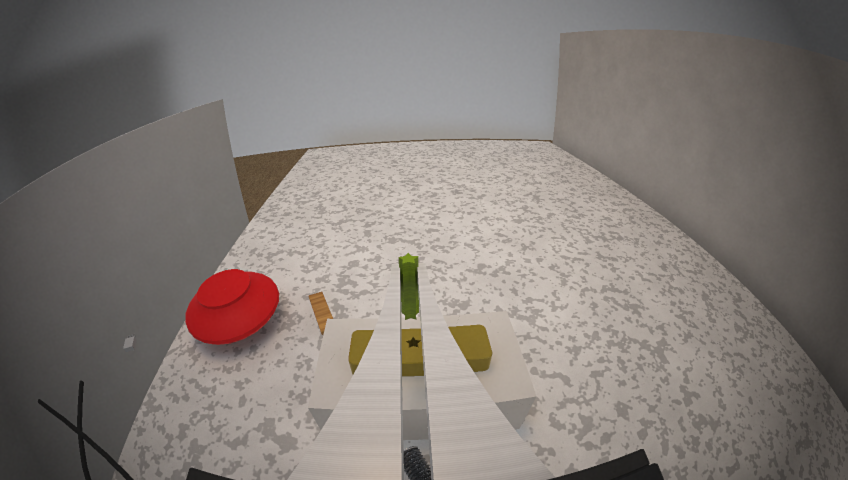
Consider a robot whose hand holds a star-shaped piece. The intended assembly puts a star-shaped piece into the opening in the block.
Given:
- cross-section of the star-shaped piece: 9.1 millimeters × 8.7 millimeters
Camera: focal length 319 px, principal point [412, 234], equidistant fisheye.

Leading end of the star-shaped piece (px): [410, 314]
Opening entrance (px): [413, 342]
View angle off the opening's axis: 40.4°
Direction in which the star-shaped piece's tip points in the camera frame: [0.02, 0.86, 0.50]
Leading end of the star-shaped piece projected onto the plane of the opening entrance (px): [412, 360]
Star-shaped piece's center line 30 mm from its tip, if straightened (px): [408, 268]

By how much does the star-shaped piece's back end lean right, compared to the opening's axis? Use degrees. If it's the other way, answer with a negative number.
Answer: 0.1

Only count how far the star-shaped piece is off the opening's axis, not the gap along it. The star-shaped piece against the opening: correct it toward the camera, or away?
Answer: away
